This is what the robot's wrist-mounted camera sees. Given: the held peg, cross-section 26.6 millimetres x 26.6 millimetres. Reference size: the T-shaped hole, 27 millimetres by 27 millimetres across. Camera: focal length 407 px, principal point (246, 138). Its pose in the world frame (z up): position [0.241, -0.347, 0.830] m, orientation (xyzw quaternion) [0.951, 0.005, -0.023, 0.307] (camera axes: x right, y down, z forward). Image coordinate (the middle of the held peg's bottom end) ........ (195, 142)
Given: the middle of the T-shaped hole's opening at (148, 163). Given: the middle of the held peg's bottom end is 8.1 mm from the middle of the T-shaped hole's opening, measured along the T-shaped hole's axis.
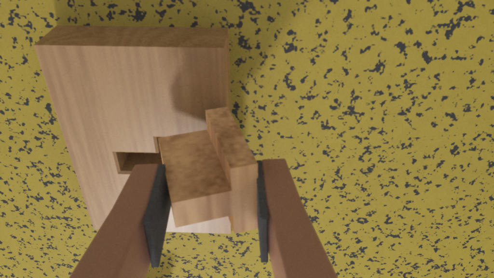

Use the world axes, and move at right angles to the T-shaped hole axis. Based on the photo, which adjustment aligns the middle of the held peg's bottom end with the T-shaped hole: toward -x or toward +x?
-x
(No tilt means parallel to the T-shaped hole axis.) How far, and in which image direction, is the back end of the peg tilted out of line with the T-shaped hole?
17° to the right
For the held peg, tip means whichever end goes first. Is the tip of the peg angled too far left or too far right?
Too far left
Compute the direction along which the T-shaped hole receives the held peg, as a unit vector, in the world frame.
[0.00, 0.00, -1.00]
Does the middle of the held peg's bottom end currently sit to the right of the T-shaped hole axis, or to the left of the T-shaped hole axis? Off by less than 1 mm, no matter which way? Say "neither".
right
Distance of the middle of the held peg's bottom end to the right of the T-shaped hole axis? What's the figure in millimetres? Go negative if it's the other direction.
14.9
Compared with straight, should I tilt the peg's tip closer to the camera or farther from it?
Closer to the camera.
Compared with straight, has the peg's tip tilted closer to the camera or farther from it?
Farther from the camera.
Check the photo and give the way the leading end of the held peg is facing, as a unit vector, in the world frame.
[-0.33, -0.05, -0.94]
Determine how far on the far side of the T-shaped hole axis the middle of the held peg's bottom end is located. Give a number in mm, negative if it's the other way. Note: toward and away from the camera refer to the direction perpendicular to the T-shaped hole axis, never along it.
-24.3
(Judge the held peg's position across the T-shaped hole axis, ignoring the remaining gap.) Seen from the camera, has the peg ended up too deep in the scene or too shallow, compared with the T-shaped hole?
Too shallow
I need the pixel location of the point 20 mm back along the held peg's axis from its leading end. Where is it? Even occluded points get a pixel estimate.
(205, 173)
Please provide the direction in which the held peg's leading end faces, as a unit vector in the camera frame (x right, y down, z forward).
[-0.28, -0.52, 0.81]
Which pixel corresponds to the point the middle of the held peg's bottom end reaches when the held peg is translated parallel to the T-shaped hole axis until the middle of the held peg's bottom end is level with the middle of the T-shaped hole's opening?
(198, 130)
